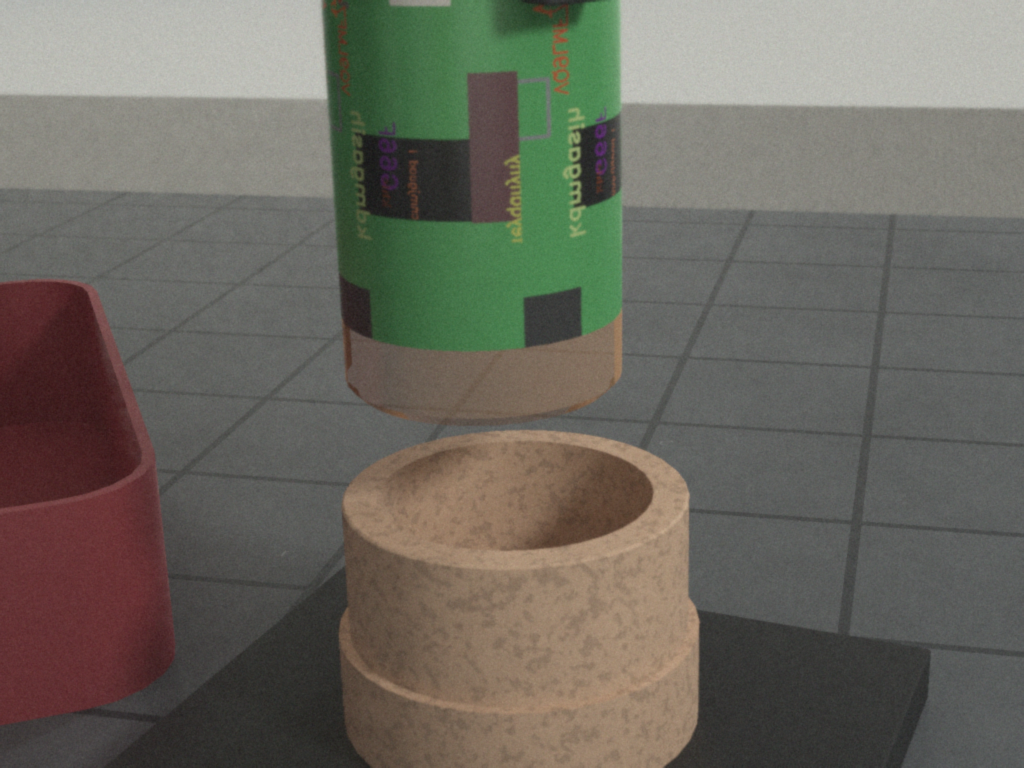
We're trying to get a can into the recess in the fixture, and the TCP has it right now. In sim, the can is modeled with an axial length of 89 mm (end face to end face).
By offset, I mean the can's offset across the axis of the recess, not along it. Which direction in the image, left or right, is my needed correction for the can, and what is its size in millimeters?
Right, 4.8 mm
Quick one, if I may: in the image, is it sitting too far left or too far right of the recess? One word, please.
left
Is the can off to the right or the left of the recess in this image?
The left
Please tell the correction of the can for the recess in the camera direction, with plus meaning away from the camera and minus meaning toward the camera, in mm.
-2.1 mm
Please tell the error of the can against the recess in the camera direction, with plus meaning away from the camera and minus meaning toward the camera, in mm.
+2.1 mm
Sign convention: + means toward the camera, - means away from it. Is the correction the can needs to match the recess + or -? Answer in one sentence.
The correction is +.
